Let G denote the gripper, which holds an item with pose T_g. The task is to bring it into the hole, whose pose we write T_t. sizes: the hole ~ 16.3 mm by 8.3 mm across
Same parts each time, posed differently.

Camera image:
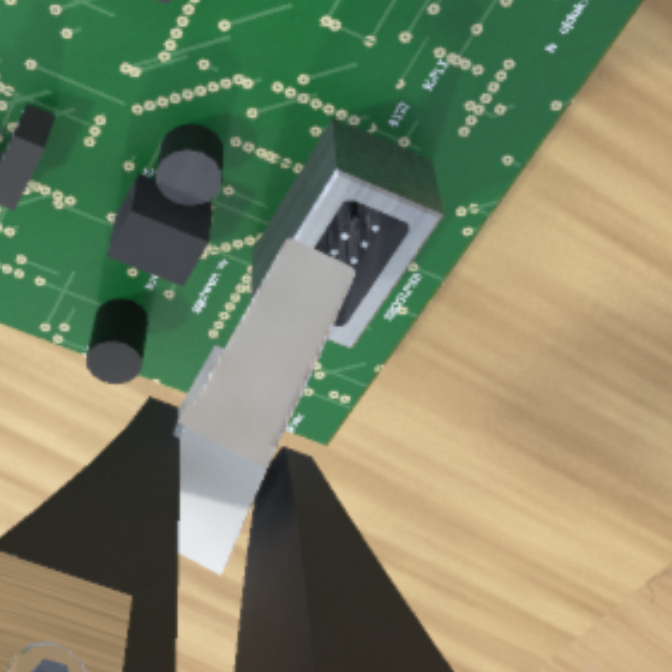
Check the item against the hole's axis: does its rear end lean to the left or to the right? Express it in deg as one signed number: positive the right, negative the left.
-21.0
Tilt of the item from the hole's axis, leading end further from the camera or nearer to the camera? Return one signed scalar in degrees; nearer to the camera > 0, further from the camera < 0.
3.4
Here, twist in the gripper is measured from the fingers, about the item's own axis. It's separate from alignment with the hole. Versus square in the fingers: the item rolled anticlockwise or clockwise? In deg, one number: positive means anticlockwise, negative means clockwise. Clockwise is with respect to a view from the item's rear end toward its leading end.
12.3
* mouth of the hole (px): (344, 265)

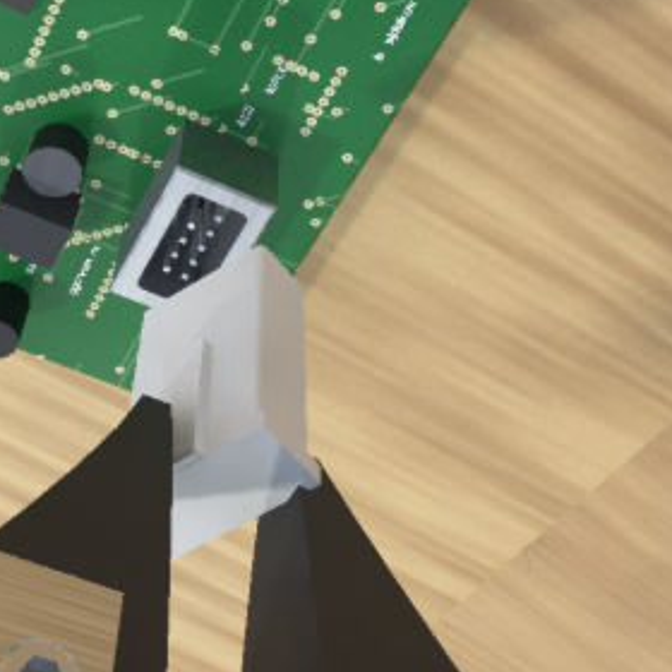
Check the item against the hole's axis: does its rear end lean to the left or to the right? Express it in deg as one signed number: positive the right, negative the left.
0.7
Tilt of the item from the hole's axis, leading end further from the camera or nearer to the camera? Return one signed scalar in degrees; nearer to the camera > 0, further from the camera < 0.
-0.6
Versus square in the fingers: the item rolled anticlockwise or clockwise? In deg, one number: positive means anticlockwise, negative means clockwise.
-27.5
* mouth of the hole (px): (191, 252)

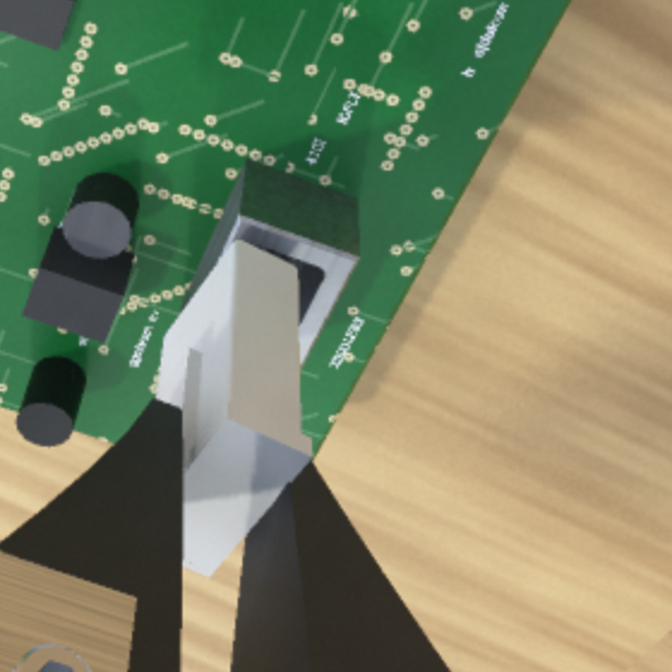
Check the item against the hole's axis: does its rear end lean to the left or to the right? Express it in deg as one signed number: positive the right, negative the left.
2.5
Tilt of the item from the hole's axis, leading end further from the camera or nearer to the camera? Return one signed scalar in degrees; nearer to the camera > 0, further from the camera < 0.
0.8
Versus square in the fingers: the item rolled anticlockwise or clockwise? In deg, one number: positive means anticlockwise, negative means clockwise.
-4.8
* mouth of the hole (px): (262, 315)

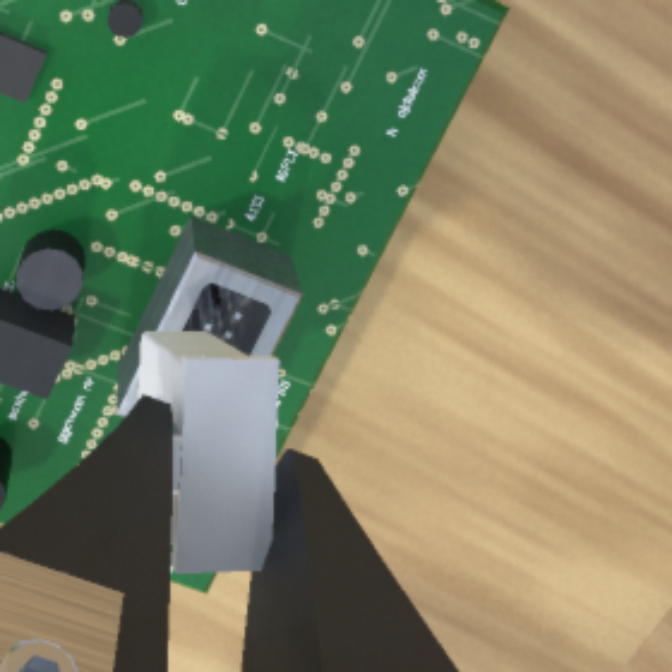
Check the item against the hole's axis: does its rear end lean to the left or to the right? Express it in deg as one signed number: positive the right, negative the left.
10.4
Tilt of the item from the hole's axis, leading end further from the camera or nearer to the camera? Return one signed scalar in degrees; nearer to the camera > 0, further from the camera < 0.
-18.7
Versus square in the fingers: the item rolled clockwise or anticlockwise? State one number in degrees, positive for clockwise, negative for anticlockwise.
-19.5
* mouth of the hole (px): (209, 356)
